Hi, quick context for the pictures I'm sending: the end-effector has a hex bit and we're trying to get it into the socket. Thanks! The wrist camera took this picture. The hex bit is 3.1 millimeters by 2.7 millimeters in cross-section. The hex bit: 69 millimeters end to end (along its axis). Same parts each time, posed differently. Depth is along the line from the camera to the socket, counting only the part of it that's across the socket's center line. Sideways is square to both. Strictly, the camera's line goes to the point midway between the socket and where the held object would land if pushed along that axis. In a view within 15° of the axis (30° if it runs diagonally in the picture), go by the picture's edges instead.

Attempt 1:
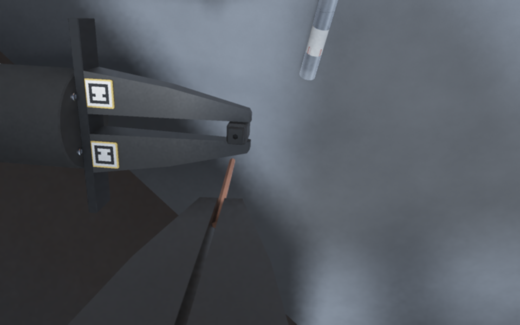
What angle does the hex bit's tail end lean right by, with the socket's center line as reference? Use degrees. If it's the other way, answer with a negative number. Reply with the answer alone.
4
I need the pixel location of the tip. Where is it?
[232, 160]
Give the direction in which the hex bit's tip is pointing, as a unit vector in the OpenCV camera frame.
[0.02, -0.34, 0.94]

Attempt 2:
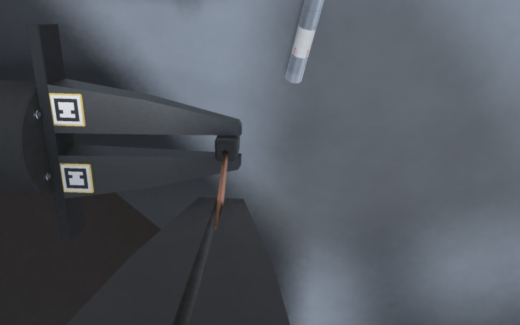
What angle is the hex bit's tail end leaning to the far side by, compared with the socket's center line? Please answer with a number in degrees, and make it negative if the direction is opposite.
2
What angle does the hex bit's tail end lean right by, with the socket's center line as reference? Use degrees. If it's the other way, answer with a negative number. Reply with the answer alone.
4
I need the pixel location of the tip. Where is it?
[225, 155]
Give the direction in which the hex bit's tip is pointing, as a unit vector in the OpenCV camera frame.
[-0.04, -0.40, 0.92]

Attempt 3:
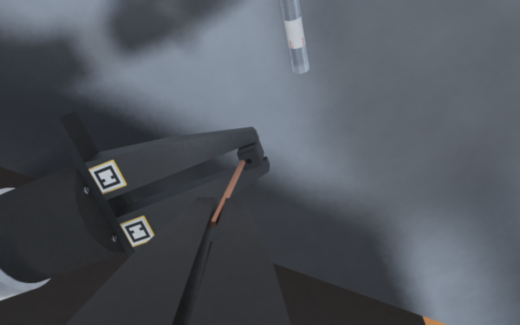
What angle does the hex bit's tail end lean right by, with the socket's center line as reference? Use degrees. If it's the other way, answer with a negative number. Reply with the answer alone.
-3
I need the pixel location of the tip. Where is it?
[242, 162]
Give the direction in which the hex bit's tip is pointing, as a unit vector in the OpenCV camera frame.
[0.11, -0.32, 0.94]

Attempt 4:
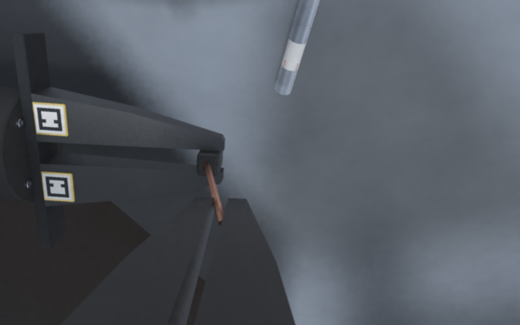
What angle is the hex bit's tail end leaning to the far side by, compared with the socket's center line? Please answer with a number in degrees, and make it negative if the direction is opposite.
-7
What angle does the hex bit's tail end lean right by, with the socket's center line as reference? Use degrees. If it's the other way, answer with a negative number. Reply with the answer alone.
11
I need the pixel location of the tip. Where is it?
[206, 163]
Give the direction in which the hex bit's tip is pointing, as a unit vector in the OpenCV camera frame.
[-0.21, -0.31, 0.93]

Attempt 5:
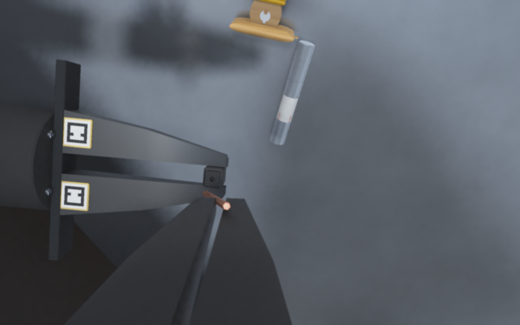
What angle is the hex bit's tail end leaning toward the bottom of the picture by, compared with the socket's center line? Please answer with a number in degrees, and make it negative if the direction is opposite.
-7
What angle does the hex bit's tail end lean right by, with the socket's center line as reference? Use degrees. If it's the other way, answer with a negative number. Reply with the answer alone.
14
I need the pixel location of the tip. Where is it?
[205, 193]
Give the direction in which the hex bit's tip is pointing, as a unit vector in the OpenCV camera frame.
[-0.25, 0.01, 0.97]

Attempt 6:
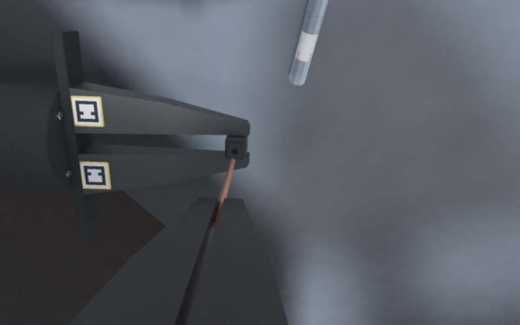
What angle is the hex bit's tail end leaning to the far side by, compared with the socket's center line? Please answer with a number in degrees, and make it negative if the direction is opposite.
0
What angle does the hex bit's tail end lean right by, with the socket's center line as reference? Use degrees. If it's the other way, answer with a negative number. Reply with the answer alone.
0
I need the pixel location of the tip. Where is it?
[232, 160]
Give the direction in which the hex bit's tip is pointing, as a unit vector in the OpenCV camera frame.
[0.02, -0.34, 0.94]

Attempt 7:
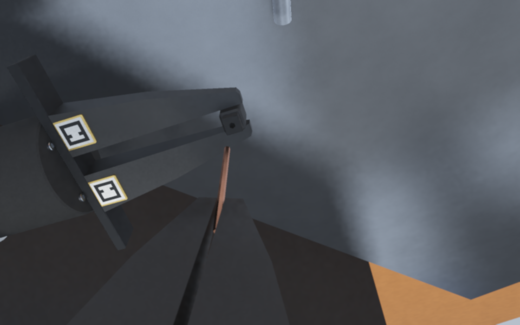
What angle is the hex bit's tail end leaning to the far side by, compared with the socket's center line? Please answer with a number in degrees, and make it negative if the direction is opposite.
0
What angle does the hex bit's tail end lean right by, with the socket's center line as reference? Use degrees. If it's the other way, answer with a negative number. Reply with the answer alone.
0
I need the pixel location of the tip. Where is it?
[227, 148]
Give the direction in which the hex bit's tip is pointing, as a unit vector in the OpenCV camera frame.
[-0.02, -0.47, 0.88]

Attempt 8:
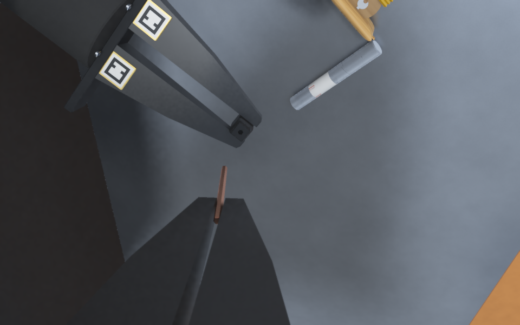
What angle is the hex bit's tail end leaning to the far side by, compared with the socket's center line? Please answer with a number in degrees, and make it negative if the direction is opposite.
-6
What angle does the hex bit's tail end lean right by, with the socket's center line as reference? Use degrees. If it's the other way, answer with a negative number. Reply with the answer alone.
3
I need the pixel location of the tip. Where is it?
[224, 168]
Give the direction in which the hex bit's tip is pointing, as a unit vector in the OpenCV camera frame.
[-0.05, -0.26, 0.96]
